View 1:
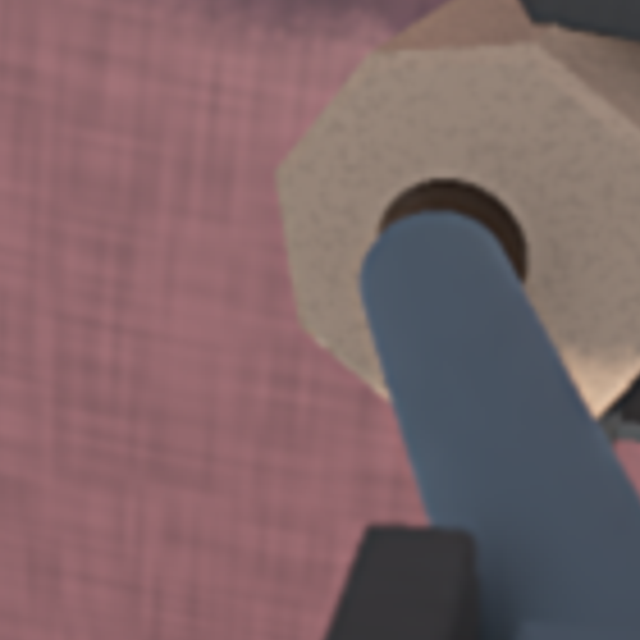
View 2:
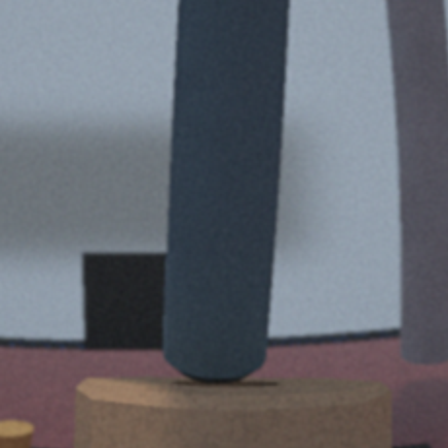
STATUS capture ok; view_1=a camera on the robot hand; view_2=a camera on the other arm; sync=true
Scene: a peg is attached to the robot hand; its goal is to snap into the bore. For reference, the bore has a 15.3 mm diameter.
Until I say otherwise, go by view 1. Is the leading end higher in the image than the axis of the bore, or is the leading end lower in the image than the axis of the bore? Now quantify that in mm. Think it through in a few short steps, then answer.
Leading end at [430, 273], bore at [451, 252]
Gap along the axis ≈ 2.3 mm
Pushed straight in, it lands at [437, 265]
Its miss has a component of 14.2 px down in the image
Scale that way ≈ 9.59 px/mm
Offset = 14.2 / 9.59 = 1.5 mm
Answer: Lower, 1.5 mm
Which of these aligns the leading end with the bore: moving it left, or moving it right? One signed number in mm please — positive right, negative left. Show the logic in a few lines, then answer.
Leading end at [430, 273], bore at [451, 252]
Gap along the axis ≈ 2.3 mm
Pushed straight in, it lands at [437, 265]
Its miss has a component of 15.1 px left
Scale that way ≈ 9.99 px/mm
Offset = 15.1 / 9.99 = 1.5 mm
Answer: 1.5
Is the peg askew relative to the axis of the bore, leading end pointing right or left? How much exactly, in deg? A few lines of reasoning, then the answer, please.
Leading end at [430, 273]
50 mm back along its center line: [551, 554]
If it were straight, that would be at [230, 515]
The difference has a component of 302.1 px right
At about 14.58 px/mm, that's 302.1 / 14.58 = 20.7 mm
Its tail end leans asin(20.7 / 50) = 24° that way, so its leading end points left
Answer: Left, 24°
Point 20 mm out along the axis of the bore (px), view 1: [390, 327]
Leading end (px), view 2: [214, 367]
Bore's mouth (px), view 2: [226, 383]
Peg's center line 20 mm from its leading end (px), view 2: [221, 232]
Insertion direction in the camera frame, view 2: [-0.01, 0.93, -0.37]
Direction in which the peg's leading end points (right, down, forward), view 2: [-0.05, 1.00, 0.05]
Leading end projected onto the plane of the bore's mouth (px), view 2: [213, 383]
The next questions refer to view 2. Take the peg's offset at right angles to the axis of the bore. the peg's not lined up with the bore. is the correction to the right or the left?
to the right
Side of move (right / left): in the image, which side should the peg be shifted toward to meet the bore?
Right
